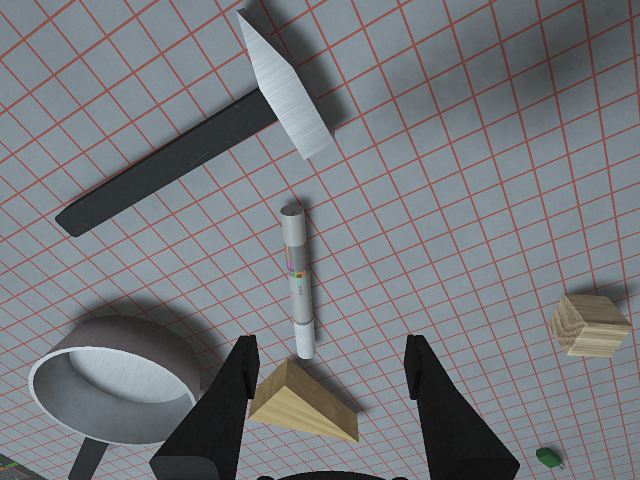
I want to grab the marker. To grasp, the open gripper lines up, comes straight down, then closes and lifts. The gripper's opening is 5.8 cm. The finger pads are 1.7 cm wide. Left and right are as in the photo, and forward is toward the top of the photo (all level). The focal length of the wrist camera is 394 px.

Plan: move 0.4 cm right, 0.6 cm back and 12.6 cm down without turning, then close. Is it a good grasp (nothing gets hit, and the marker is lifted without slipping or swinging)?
No.

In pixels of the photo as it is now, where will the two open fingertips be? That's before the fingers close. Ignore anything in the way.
(292, 207) and (378, 206)

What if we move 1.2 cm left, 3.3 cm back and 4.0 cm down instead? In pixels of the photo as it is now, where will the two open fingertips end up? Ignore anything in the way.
(251, 332) and (361, 332)

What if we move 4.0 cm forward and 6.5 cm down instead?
(271, 186) and (393, 184)

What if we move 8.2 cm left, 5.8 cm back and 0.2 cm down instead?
(101, 424) and (220, 424)

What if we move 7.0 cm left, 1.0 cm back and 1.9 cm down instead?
(113, 327) and (240, 327)
